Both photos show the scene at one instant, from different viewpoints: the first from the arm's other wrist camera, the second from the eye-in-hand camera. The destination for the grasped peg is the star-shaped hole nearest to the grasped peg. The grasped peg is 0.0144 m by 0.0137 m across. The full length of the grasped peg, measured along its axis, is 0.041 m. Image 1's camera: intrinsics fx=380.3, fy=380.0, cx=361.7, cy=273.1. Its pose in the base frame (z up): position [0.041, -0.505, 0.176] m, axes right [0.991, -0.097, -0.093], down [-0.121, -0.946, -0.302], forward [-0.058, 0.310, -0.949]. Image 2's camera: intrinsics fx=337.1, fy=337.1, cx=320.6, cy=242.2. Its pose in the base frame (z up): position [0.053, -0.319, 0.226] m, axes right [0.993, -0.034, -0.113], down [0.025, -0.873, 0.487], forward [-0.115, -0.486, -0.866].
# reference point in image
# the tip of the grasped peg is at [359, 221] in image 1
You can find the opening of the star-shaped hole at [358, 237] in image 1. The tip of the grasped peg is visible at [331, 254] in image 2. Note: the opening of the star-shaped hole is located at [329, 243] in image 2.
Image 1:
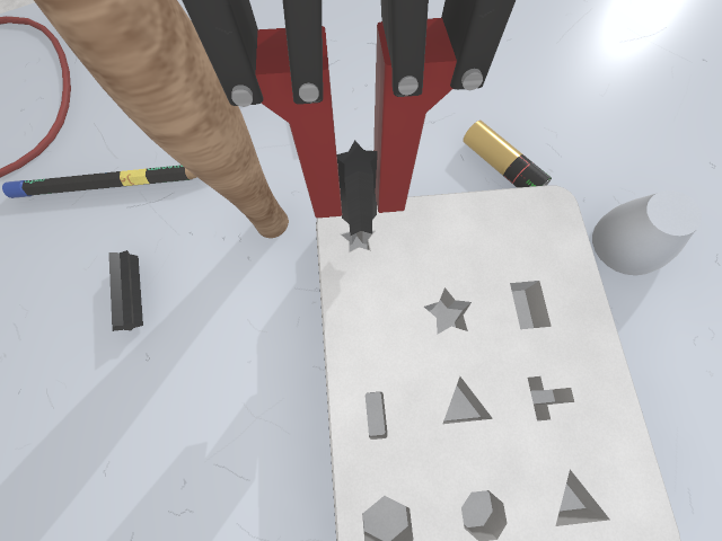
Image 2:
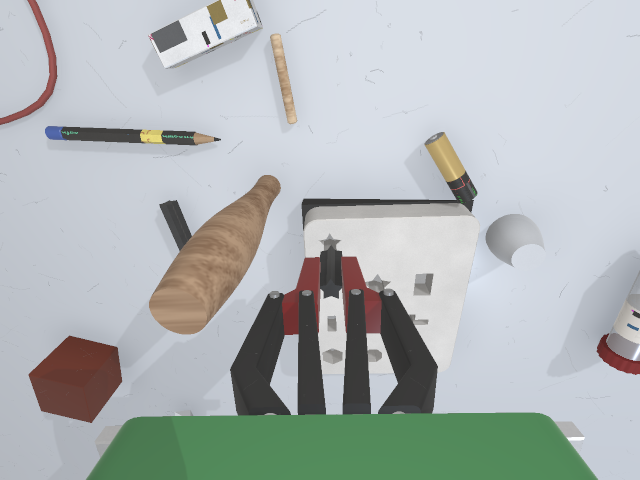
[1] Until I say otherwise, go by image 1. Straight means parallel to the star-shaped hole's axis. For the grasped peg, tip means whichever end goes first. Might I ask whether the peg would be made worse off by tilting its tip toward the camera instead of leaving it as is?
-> Yes
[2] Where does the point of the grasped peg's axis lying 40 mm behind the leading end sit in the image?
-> [357, 161]
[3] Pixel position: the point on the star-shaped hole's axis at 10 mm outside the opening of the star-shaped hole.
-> [358, 228]
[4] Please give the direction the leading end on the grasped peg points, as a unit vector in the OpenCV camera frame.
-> [0.01, 0.34, 0.94]
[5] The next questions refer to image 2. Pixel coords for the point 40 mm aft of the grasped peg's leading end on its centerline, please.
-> [330, 289]
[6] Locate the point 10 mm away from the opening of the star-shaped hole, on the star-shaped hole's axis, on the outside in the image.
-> [330, 250]
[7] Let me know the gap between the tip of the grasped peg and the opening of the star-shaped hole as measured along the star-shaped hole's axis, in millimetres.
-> 15.3 mm
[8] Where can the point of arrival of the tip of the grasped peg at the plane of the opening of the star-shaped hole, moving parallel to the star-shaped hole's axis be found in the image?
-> [331, 243]
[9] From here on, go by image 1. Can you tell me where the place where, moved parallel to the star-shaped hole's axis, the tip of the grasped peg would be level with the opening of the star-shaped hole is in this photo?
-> [359, 236]
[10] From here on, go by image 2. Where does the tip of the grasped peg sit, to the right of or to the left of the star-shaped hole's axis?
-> Right
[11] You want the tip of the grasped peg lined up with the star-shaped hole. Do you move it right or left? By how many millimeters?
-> Left, 0.8 mm
